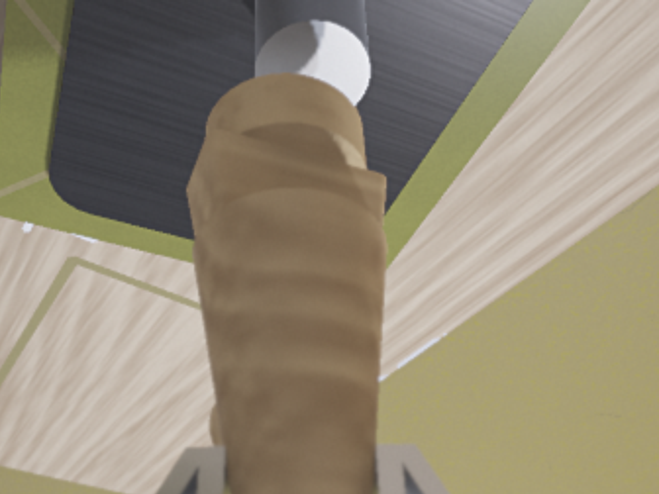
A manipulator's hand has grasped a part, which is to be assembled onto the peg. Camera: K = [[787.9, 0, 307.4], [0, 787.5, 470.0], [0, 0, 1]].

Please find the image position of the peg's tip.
(312, 75)

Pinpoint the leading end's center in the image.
(284, 137)

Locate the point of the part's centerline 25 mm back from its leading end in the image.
(291, 279)

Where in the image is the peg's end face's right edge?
(369, 73)

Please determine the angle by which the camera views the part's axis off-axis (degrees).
45

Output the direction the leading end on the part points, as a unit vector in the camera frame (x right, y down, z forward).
[-0.05, -0.92, 0.38]

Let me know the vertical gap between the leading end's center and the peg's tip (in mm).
16

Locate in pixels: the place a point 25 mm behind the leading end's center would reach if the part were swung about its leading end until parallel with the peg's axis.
(286, 273)

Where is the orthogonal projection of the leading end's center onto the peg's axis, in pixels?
(315, 149)

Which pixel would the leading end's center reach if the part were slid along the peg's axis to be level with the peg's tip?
(283, 63)

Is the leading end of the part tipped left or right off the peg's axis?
left

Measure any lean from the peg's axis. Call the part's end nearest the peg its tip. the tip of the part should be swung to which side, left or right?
right

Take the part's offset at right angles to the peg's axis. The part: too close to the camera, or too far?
Too close

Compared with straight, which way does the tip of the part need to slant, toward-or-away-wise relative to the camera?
Away from the camera

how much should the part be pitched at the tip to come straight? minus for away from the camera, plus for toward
-3°
